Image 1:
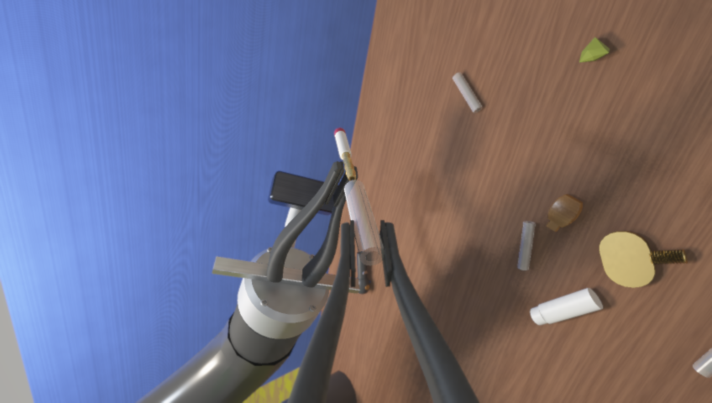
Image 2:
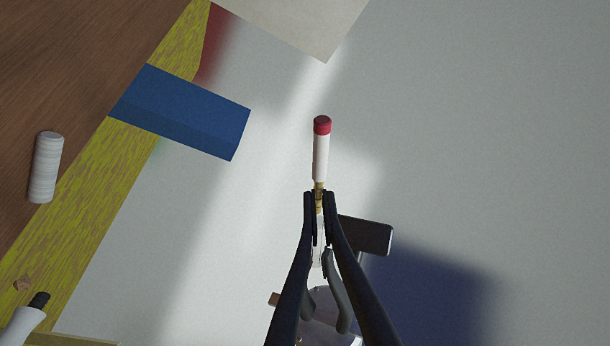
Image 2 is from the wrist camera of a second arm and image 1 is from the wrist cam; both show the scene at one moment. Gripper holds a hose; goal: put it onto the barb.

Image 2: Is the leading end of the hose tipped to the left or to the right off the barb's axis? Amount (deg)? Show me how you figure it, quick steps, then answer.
Leading end at [318, 221]
30 mm back along its center line: [316, 250]
If it were straight, that would be at [316, 250]
The difference has a component of 0.0 px to the left
At about 1.62 px/mm, that's 0.0 / 1.62 = 0.0 mm
Its rear end leans asin(0.0 / 30) = 0° that way
Final answer: 0 degrees

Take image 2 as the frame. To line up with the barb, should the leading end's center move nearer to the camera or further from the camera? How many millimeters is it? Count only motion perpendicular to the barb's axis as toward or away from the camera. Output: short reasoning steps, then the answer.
Image 2: leading end at [318, 221], barb at [316, 211]
Image 1: leading end at [354, 188], barb at [352, 178]
Let g be the gap along the axis, d the offset away from image 2's camera, and s the offset to the right in image 2
s ≈ 1.2 mm
In image 2 it looks 5.5 mm out along the axis: 0.61 g - 0.79 d + 0.01 s = 5.5
In image 1 it looks -0.3 mm across the axis (right is positive): 0.49 d - 0.87 s = -0.3
Solving: g = 11.0 mm, d = 1.5 mm
Final answer: nearer, 1.5 mm

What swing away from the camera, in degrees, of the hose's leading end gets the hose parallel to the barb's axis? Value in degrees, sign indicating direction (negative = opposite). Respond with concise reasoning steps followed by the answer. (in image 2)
Leading end at [318, 221]
30 mm back along its center line: [316, 250]
If it were straight, that would be at [316, 250]
The difference has a component of 0.0 px further from the camera
At about 1.46 px/mm, that's 0.0 / 1.46 = 0.0 mm
Its rear end leans asin(0.0 / 30) = 0° that way
Final answer: 0
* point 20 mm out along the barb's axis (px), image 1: [358, 202]
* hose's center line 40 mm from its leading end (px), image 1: [370, 248]
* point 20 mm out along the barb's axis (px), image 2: [315, 233]
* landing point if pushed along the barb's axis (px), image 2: [319, 208]
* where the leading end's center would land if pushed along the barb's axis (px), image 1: [350, 175]
